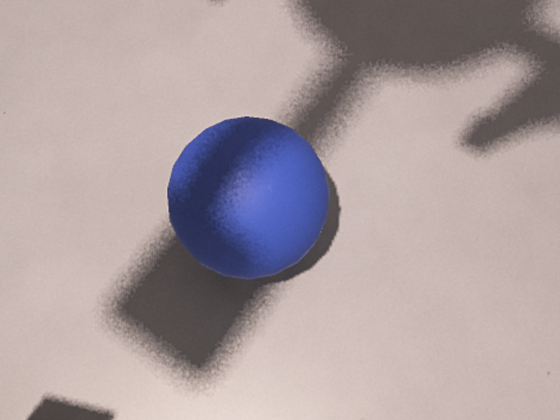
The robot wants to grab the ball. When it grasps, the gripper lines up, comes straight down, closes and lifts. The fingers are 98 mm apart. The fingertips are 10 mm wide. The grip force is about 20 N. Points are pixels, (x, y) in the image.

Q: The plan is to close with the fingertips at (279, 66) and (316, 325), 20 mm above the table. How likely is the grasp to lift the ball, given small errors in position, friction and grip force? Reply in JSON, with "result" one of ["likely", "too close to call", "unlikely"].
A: {"result": "too close to call"}
